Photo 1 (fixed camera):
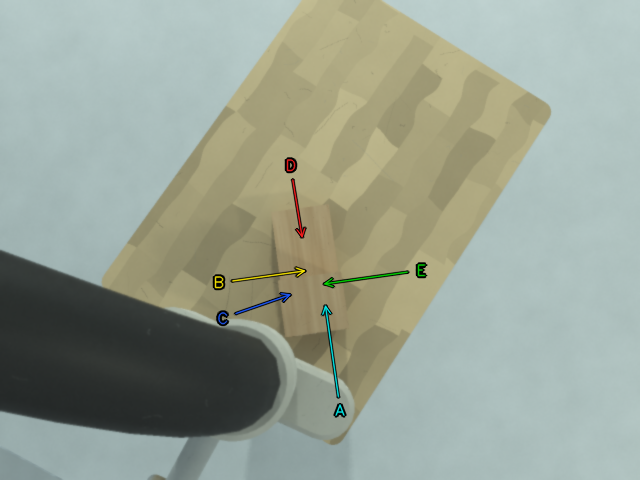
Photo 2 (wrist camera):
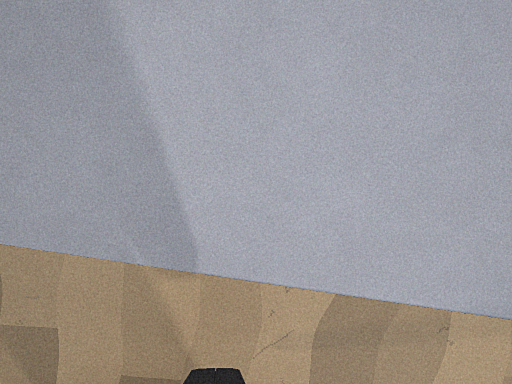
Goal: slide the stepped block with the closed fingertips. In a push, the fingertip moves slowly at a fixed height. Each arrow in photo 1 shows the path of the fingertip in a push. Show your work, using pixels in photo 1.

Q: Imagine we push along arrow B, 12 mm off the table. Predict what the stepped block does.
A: Center of mass: [310, 287]
Path: [232, 280] to [304, 270]
Looking along the push, its line passes 14 mm left of the center of mass.
Pushing on the left turns it clockwise.
Answer: It slides, and turns clockwise by about 25° (seen from above).
